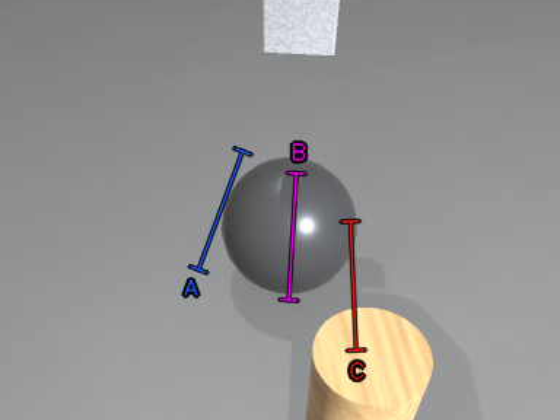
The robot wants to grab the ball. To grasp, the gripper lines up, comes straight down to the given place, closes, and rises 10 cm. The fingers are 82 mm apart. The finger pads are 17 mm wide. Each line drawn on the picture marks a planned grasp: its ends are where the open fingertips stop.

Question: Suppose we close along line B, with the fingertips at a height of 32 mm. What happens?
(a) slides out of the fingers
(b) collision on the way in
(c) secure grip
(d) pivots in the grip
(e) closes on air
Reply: c
